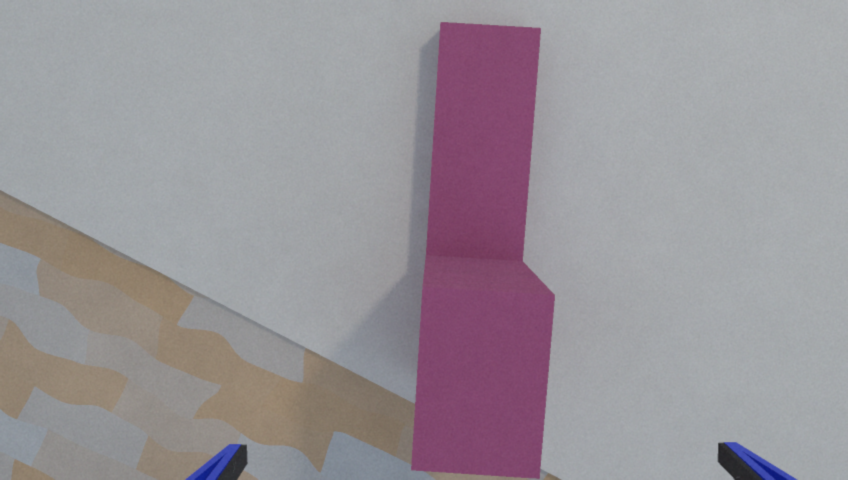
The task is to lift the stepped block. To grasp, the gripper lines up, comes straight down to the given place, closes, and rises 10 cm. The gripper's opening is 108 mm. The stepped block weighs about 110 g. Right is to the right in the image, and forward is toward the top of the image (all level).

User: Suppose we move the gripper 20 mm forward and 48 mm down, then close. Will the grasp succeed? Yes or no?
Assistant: Yes

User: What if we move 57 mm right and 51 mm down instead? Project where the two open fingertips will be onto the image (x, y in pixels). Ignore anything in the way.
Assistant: (480, 383) and (835, 381)

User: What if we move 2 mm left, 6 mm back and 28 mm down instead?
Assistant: (270, 430) and (664, 428)

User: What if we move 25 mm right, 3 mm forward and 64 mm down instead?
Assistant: (377, 362) and (710, 359)

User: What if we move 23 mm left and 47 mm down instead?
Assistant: (217, 386) and (575, 384)
